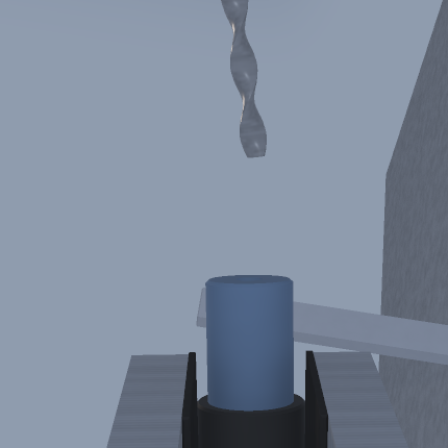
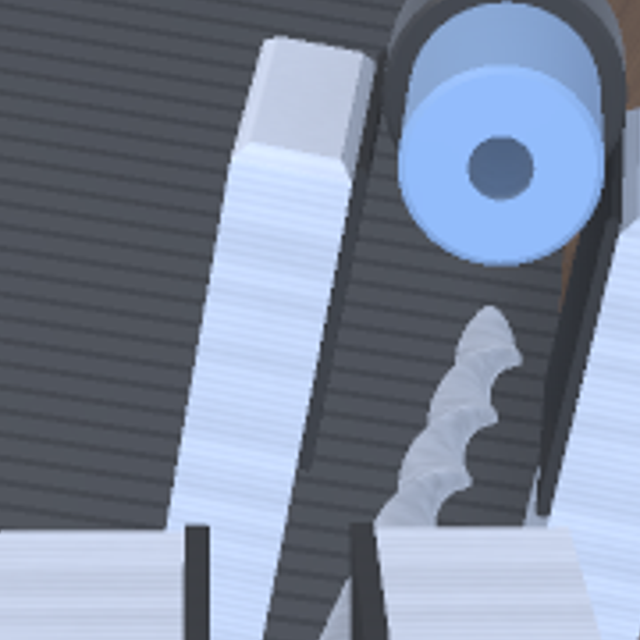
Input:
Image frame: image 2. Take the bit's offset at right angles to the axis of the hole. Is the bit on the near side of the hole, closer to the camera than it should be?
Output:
No
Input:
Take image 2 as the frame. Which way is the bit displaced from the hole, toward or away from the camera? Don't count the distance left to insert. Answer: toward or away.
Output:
away
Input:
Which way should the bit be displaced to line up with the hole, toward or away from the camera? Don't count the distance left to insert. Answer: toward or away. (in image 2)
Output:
toward
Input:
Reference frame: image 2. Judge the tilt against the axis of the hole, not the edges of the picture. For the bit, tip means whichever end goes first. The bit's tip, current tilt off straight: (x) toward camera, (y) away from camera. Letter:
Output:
x
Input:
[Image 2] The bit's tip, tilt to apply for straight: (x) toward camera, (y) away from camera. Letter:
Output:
y
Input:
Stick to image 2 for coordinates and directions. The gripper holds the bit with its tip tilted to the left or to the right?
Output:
The tip is tilted to the right.
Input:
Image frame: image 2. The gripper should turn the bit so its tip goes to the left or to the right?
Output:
So the tip goes to the left.
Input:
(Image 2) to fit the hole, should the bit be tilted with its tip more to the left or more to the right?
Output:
left
